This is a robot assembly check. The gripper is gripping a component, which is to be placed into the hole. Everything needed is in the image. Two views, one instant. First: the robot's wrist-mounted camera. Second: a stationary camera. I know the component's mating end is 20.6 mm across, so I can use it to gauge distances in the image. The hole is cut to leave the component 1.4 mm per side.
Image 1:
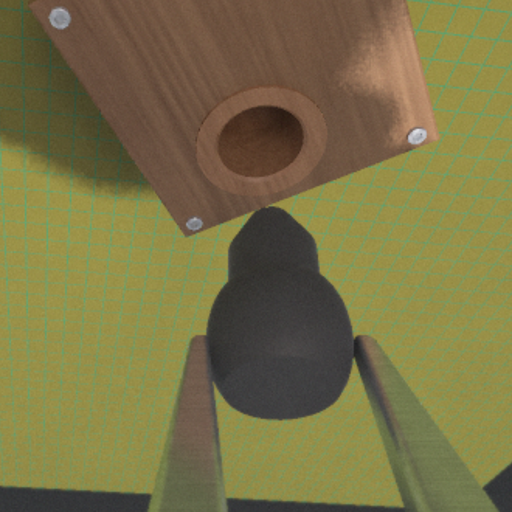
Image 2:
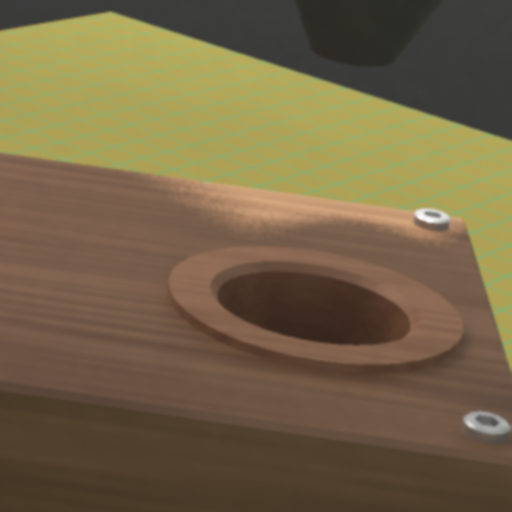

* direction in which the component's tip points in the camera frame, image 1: [0.07, -0.79, 0.61]
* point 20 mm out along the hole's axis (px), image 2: [344, 143]
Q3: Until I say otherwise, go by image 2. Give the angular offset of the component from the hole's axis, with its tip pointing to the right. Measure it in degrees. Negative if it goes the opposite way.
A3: 0
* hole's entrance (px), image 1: [260, 145]
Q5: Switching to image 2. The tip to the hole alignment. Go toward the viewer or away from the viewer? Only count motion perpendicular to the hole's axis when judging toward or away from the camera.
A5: away
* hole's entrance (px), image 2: [315, 301]
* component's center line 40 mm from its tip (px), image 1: [279, 355]
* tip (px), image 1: [269, 222]
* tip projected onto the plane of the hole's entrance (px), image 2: [306, 302]
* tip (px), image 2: [353, 51]
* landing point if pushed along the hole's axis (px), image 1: [256, 144]
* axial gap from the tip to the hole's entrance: 31.2 mm
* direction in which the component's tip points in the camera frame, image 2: [-0.09, 0.88, 0.47]
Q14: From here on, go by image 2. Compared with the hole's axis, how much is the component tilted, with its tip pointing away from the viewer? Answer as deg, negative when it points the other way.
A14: 4
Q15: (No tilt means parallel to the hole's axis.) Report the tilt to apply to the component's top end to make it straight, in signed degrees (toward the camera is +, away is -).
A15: -4°
